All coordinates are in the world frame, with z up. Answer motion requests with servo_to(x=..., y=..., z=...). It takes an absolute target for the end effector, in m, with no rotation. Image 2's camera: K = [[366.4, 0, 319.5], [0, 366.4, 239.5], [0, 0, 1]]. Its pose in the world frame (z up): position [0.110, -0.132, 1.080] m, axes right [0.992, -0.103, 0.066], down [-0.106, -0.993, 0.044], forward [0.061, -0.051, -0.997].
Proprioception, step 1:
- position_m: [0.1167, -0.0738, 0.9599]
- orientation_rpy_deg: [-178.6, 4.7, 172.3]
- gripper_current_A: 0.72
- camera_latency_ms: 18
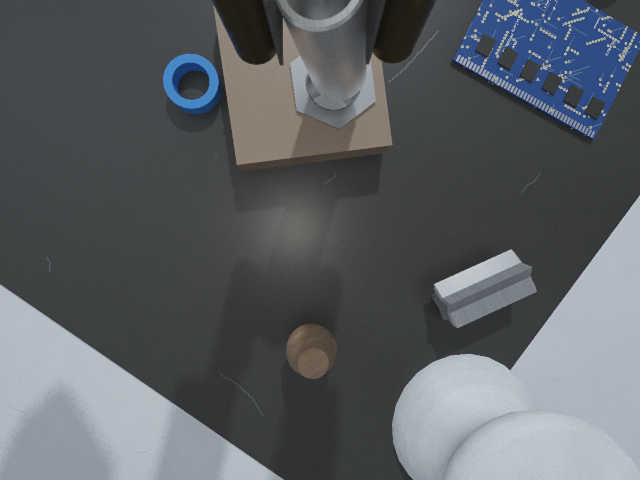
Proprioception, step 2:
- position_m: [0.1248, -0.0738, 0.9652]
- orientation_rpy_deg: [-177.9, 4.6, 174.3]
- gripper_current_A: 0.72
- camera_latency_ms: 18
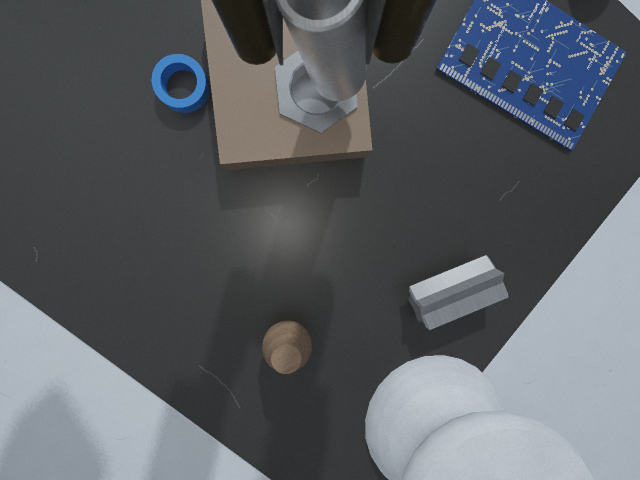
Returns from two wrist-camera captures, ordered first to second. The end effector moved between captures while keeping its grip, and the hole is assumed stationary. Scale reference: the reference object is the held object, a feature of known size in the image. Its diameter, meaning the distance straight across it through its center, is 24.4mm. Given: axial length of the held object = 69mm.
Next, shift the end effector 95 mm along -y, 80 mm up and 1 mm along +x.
servo_to(x=0.1258, y=-0.1688, z=1.0452)
